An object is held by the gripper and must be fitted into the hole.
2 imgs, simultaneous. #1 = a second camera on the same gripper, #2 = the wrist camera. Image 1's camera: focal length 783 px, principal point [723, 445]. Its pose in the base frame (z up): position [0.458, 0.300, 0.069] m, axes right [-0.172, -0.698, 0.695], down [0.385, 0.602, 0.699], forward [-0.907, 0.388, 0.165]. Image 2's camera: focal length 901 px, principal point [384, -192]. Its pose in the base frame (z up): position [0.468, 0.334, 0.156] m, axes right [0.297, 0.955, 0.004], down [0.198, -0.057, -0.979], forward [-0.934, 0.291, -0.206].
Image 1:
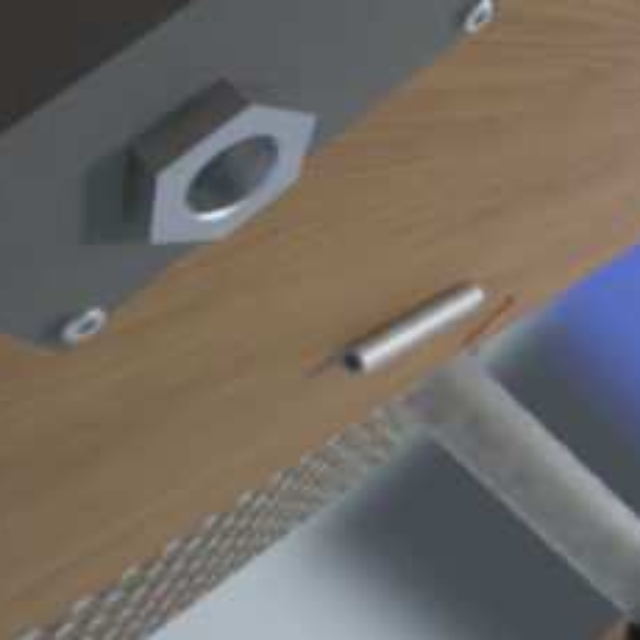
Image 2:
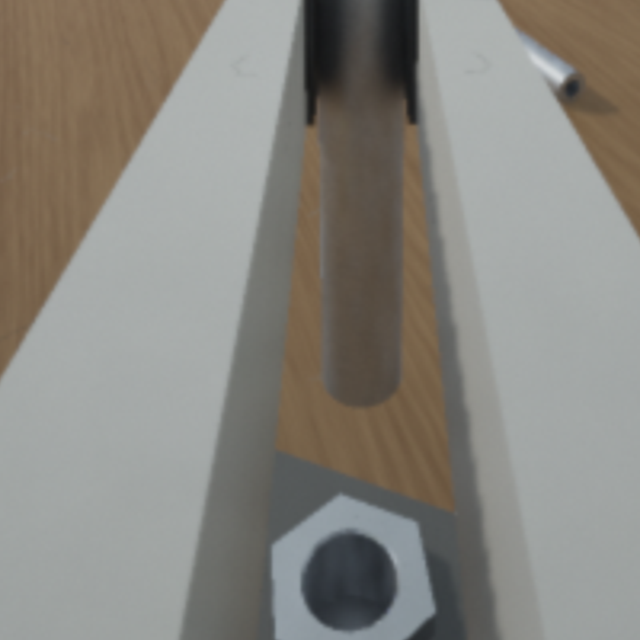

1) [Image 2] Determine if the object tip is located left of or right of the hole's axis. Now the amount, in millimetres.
right, 1.7 mm
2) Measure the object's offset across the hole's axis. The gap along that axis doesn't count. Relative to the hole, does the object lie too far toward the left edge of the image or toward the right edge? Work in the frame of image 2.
It lies too far toward the right edge.
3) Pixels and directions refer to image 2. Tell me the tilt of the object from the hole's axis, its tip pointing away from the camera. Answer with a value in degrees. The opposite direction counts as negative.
0
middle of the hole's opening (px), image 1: [235, 177]
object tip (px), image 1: [433, 379]
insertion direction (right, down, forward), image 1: [-0.70, -0.70, -0.17]
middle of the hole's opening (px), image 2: [350, 577]
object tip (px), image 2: [361, 373]
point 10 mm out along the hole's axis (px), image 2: [350, 521]
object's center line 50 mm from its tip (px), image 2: [361, 40]
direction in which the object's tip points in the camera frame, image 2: [0.00, 0.98, 0.21]
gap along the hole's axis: 34.3 mm
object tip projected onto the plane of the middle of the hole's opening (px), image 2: [362, 572]
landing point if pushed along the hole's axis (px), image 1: [230, 188]
